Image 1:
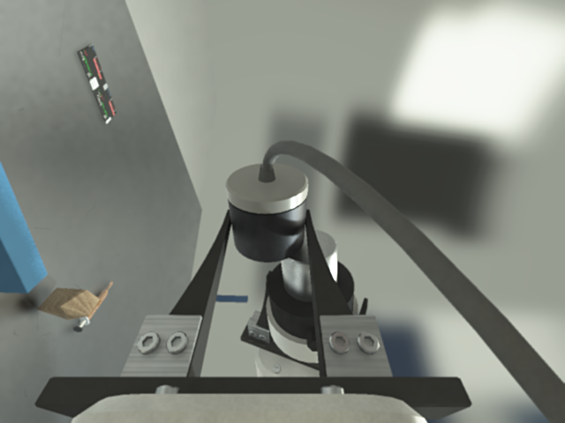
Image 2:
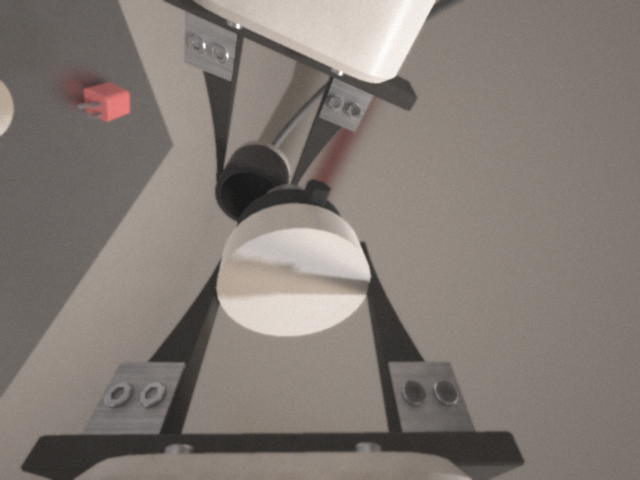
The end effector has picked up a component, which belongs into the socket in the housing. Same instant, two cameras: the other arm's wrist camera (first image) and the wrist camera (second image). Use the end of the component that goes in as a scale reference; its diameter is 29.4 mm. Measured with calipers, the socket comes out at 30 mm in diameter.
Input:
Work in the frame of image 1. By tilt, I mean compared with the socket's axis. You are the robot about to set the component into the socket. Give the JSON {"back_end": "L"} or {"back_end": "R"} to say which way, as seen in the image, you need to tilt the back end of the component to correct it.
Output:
{"back_end": "L"}
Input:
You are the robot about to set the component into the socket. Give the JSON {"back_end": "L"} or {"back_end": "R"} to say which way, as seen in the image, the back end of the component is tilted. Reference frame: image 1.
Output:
{"back_end": "R"}
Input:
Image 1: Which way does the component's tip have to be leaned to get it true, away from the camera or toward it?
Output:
Toward
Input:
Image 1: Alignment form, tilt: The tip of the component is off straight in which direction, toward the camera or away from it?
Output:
The tip is off straight by 6° away from the camera.
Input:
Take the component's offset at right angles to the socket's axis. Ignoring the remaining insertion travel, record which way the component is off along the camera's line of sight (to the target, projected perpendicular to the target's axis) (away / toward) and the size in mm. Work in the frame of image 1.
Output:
Toward, 2 mm
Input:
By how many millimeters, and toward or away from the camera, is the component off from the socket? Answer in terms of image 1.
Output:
2 mm toward the camera.
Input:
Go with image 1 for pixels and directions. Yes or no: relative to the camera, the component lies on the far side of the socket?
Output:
No
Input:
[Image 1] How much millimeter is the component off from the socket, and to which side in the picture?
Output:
20 mm to the right
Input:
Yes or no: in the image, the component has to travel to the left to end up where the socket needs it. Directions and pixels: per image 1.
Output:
Yes
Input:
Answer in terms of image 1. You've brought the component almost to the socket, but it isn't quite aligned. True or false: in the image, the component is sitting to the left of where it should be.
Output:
False
